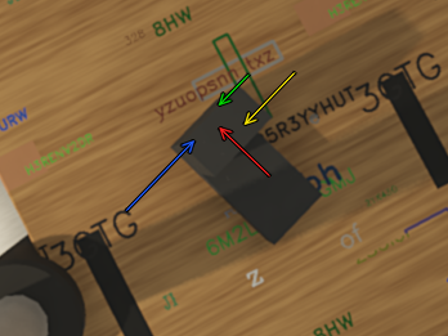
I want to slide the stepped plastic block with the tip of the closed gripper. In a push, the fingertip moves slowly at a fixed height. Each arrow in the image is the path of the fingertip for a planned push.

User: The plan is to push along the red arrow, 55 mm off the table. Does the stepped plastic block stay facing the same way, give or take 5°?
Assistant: Yes
